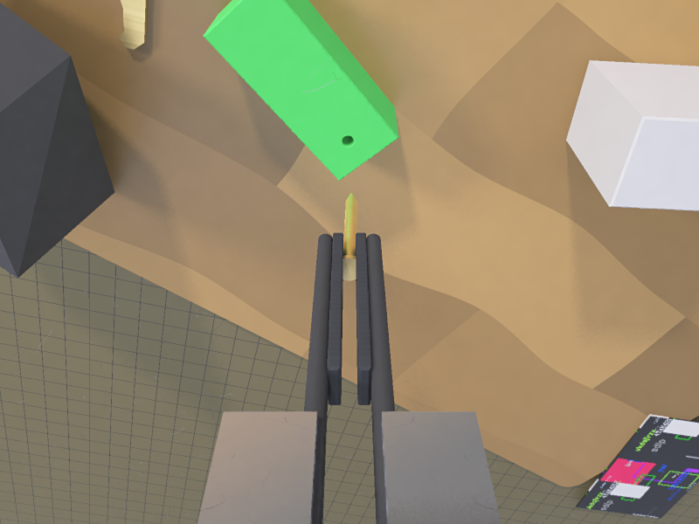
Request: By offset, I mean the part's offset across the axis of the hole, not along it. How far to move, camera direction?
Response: 2.2 mm away from the camera.
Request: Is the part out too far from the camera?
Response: No
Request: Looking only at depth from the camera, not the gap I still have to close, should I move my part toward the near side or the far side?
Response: Toward the far side.
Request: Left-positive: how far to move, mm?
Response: 1.4 mm
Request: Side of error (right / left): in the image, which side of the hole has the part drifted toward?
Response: Right
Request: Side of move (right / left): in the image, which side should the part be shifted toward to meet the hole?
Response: Left
